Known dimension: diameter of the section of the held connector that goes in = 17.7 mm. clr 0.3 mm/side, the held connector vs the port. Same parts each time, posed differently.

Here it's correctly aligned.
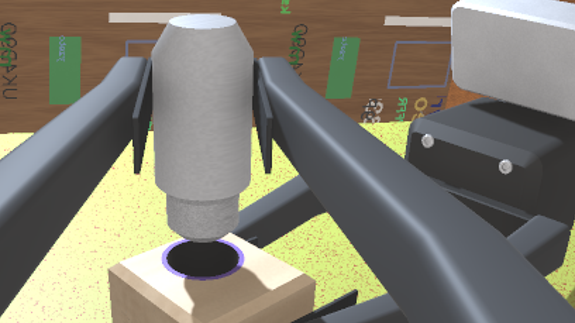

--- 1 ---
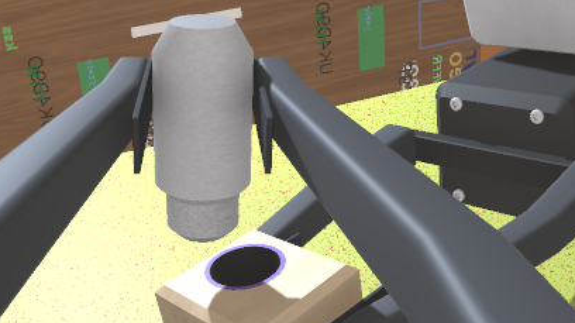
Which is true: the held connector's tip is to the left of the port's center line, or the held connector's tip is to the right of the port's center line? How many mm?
left, 8.4 mm
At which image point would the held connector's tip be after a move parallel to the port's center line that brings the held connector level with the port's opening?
(212, 271)

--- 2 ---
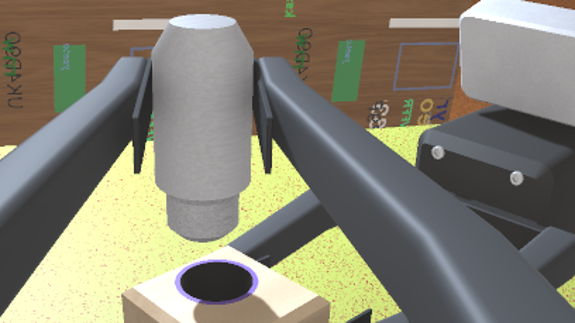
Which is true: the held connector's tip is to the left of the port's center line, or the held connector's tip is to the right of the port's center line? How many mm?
left, 3.2 mm
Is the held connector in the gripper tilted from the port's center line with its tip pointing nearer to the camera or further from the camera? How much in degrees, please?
0.0 degrees
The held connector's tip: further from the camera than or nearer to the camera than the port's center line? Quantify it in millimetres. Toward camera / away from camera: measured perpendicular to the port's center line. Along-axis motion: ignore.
further, 3.4 mm
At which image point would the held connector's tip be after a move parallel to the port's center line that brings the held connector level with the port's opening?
(203, 274)

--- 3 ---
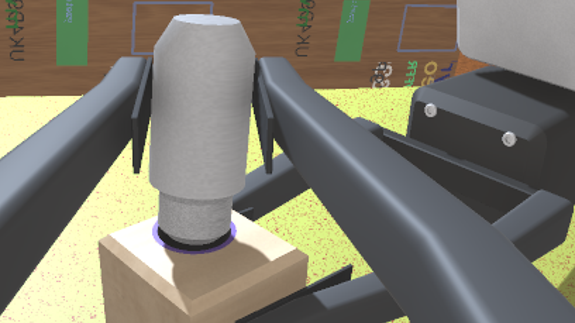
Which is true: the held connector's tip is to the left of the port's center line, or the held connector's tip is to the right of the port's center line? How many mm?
left, 0.1 mm
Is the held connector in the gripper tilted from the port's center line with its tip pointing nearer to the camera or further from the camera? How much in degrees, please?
nearer, 7.0 degrees
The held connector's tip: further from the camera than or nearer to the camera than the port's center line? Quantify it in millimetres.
nearer, 2.8 mm
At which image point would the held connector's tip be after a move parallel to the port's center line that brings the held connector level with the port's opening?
(193, 236)

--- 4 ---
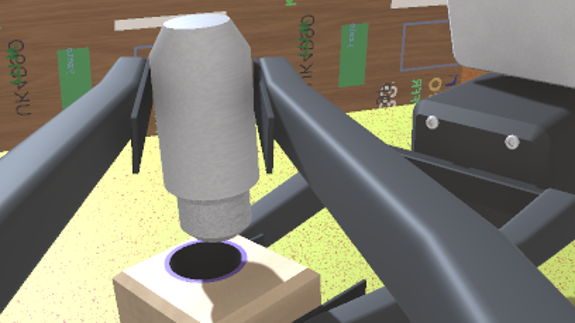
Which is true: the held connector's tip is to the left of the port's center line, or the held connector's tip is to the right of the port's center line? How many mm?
right, 3.5 mm
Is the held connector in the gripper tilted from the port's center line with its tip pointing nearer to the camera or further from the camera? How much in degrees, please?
nearer, 0.6 degrees
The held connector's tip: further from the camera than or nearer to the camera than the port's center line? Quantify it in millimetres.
further, 0.5 mm
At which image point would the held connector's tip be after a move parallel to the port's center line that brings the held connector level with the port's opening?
(219, 257)

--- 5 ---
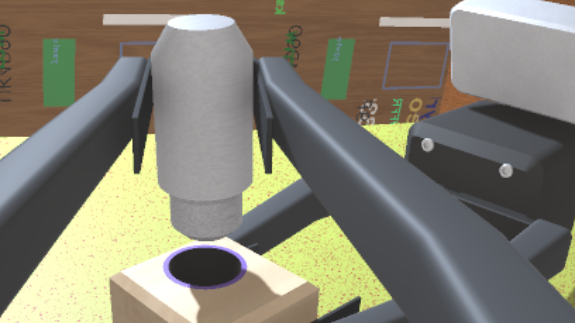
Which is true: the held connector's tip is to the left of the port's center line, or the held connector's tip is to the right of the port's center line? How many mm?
right, 0.5 mm
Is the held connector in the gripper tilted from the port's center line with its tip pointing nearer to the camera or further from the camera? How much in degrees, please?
further, 1.2 degrees
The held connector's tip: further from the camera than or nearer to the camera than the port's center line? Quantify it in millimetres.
further, 3.3 mm
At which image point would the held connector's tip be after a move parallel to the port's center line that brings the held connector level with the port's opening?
(206, 259)

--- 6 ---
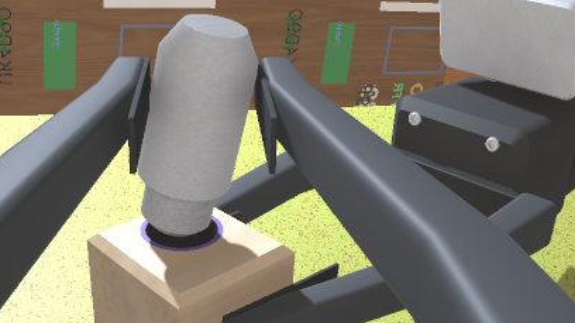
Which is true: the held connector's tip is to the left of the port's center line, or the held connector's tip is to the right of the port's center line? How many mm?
left, 1.9 mm
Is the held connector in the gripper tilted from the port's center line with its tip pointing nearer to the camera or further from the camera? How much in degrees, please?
further, 4.5 degrees
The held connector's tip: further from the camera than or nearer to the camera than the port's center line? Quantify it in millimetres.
further, 0.5 mm
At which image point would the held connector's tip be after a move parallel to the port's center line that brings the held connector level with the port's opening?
(174, 228)
